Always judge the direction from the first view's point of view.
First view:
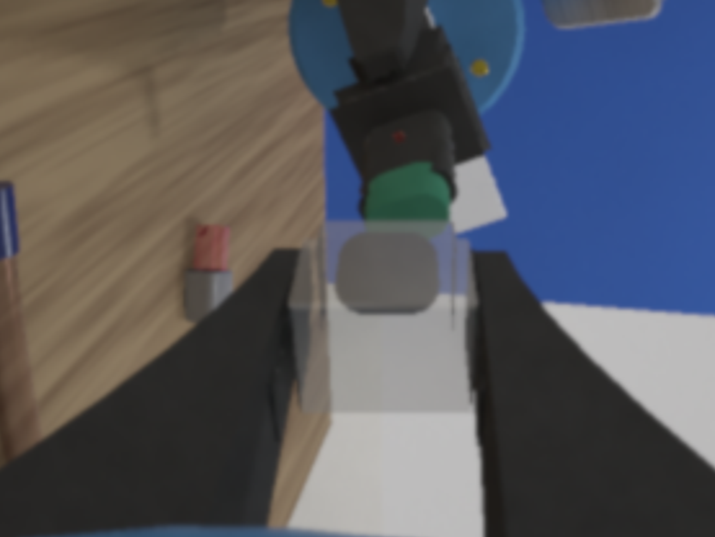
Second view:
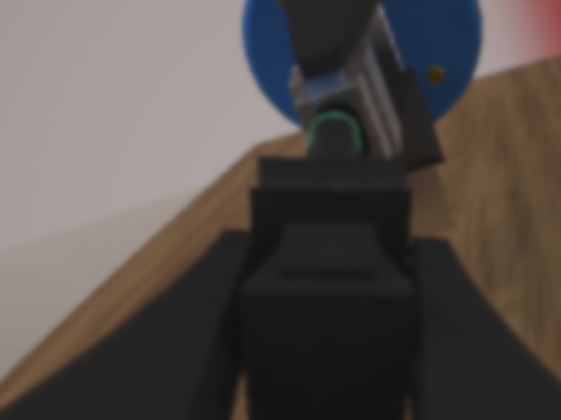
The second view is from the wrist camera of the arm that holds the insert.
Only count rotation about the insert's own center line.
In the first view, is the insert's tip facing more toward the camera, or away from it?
Toward
